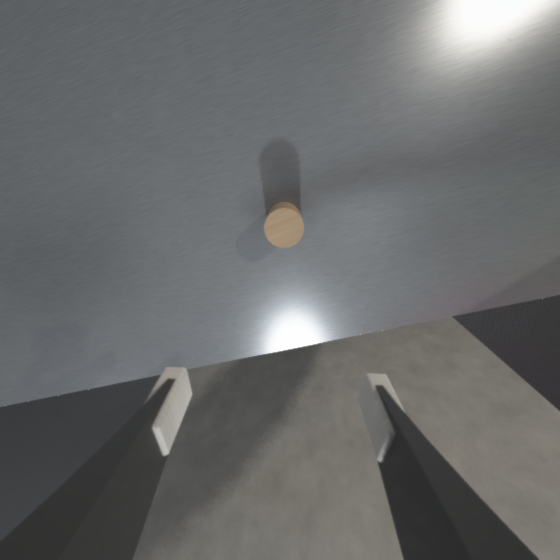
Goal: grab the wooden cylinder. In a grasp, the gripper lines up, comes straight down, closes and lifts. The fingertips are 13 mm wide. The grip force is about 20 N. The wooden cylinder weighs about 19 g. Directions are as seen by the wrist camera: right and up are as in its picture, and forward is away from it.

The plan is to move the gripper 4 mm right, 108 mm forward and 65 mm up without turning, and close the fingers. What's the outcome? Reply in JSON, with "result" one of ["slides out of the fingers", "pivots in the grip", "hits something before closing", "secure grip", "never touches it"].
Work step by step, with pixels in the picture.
Open fingertips: [244, 250] and [320, 253]
Their height above the table: 37 mm
Way in: clear.
Between the pads: nothing. They close 2 mm short of it.
Answer: {"result": "never touches it"}

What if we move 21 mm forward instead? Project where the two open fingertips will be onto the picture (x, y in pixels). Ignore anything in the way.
[208, 360] and [344, 365]

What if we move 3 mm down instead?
[190, 389] and [360, 395]

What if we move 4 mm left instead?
[179, 381] and [350, 386]

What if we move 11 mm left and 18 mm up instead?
[160, 334] and [331, 340]

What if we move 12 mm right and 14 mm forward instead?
[228, 367] and [375, 371]

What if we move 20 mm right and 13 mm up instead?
[242, 348] and [413, 353]

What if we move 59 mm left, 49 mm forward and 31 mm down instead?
[126, 395] and [234, 398]

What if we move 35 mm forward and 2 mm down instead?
[216, 356] and [337, 360]
